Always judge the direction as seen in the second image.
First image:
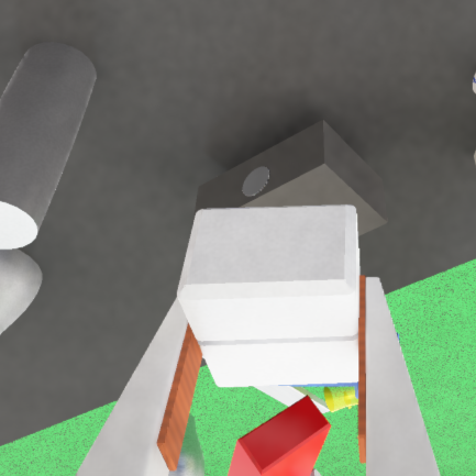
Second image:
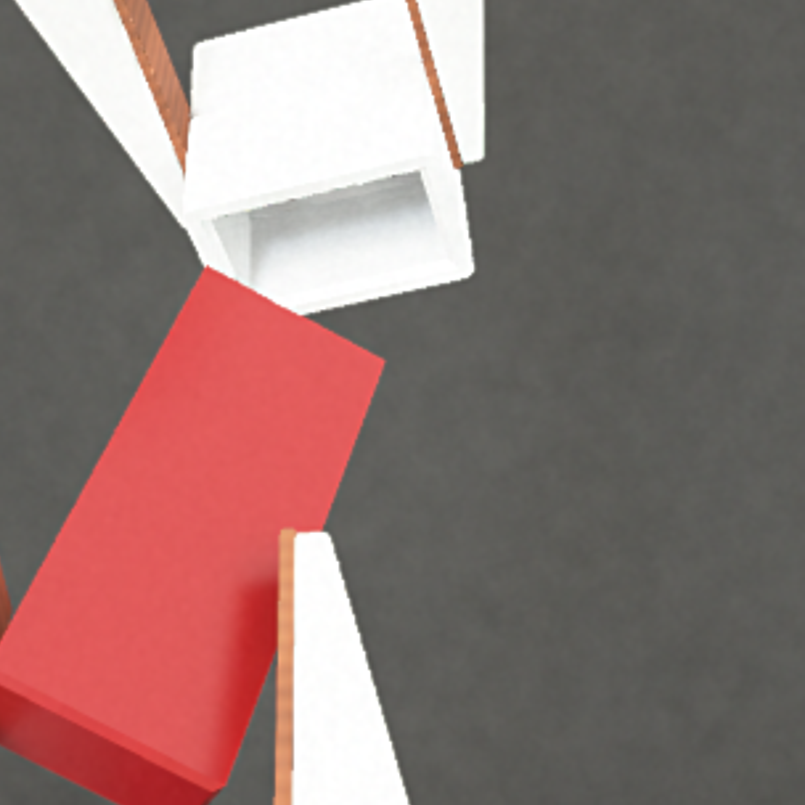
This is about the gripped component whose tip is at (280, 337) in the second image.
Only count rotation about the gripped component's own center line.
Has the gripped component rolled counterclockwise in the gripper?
no
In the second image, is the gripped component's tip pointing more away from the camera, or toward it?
away
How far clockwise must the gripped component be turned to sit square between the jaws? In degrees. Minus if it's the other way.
-26.8
